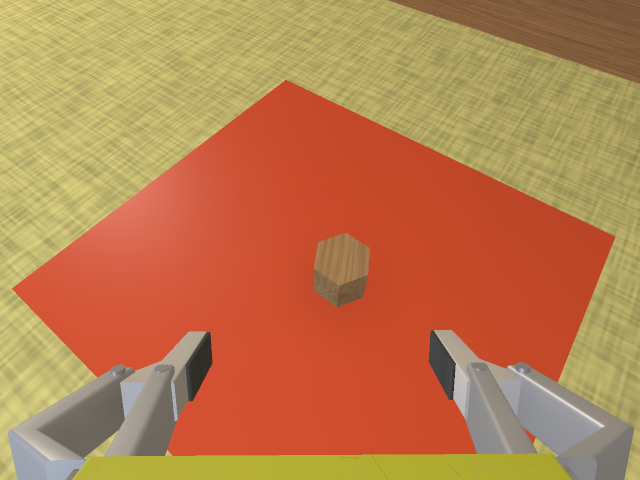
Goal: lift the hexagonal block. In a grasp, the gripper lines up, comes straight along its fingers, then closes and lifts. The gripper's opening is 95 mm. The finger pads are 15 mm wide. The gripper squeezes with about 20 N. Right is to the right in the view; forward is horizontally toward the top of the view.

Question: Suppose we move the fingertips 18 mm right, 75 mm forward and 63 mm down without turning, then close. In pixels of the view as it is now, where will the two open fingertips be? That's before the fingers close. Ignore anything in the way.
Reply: (277, 265) and (416, 264)

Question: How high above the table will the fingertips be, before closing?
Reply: 13 mm

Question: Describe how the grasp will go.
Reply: It's held firmly, and lifts cleanly.

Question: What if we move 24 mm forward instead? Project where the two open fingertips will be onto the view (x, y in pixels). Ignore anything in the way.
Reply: (219, 295) and (421, 294)

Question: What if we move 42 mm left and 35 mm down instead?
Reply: (146, 368) and (331, 367)

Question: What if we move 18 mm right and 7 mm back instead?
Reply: (252, 363) and (474, 362)

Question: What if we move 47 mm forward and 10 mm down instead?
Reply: (230, 264) and (410, 263)

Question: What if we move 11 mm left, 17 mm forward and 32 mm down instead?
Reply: (210, 334) and (389, 333)

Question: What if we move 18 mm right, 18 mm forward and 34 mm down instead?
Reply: (264, 332) and (441, 331)

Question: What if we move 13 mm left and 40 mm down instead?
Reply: (205, 370) and (385, 369)
